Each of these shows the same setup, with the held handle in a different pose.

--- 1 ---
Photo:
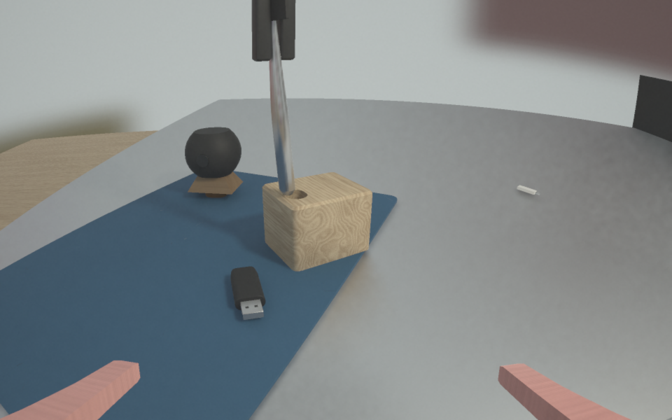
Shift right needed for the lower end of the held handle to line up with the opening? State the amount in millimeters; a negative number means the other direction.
5
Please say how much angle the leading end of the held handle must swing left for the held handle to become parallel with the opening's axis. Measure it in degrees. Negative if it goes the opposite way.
4.5
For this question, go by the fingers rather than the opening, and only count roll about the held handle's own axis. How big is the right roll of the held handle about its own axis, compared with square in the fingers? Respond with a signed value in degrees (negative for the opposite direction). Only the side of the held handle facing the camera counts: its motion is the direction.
13.2
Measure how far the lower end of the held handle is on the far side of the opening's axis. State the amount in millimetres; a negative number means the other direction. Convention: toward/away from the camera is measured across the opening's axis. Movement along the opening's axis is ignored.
-3

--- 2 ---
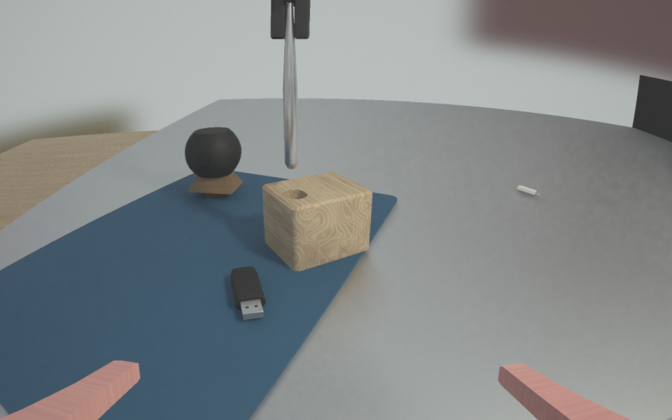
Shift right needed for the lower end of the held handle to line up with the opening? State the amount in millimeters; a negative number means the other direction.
2
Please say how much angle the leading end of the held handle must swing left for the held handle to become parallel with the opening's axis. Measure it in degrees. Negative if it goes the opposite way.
1.0
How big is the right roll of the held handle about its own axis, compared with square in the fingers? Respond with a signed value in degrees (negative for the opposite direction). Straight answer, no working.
-6.7
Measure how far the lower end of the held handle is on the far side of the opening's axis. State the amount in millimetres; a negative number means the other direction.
11

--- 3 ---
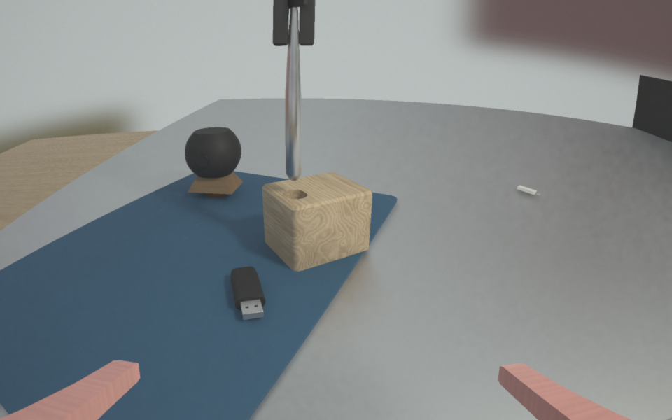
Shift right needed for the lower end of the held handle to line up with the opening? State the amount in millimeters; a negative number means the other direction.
1
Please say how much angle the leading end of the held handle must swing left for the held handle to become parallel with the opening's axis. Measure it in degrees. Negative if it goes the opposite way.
0.0
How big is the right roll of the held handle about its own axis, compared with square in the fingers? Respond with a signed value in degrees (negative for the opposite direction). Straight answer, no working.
28.2
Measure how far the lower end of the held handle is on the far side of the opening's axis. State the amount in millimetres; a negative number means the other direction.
2

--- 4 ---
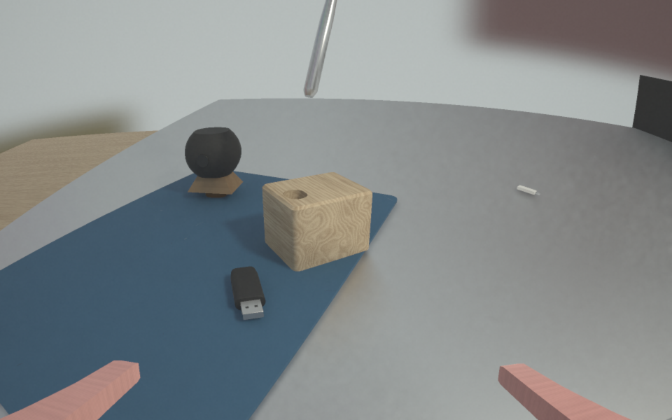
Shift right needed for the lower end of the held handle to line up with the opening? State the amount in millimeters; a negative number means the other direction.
-10
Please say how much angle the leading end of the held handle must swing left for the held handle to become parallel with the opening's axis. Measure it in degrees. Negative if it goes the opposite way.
-11.6
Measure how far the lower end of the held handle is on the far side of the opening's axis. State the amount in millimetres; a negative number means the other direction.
12

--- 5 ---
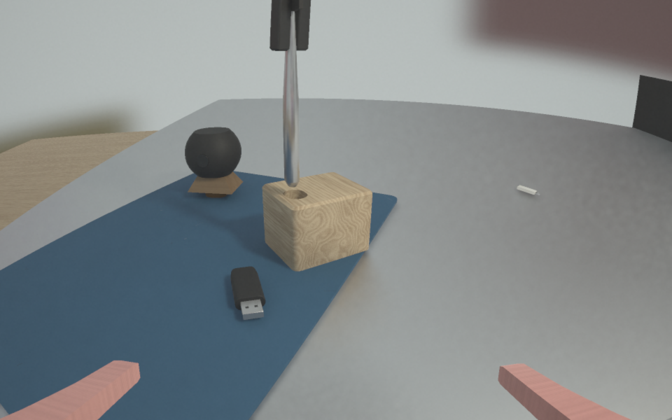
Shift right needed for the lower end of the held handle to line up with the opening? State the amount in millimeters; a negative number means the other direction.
2
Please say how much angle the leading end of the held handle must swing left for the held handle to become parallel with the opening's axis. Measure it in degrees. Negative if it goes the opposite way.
0.4
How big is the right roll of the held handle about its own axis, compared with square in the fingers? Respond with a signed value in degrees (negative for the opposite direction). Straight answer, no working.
-19.8
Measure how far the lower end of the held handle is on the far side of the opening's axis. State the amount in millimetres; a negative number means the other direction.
-3

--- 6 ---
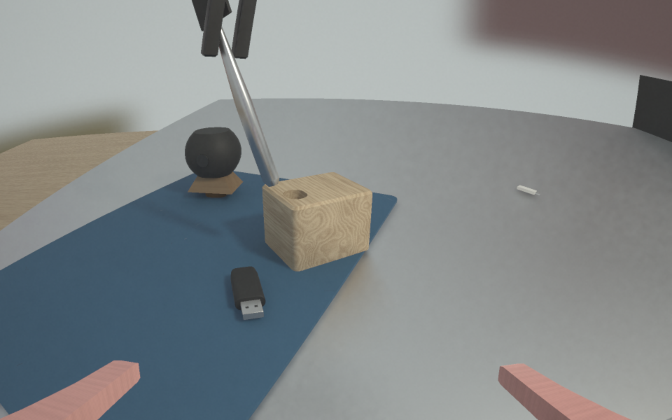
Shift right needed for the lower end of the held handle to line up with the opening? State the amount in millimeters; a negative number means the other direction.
15
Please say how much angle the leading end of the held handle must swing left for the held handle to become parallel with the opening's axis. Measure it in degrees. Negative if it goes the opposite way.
18.5
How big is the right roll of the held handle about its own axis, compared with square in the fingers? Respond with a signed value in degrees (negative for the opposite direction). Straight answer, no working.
21.1
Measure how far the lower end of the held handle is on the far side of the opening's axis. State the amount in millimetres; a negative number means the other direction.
-8

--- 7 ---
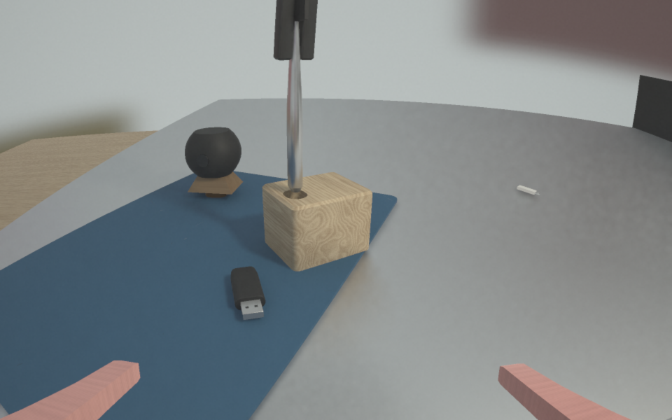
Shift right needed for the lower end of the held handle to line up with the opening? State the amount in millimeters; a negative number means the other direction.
0
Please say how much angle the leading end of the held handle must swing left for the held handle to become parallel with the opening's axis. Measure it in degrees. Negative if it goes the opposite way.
0.2
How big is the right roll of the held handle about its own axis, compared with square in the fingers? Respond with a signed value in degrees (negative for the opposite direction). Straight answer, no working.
0.0
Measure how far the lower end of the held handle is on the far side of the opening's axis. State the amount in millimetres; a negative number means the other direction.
3
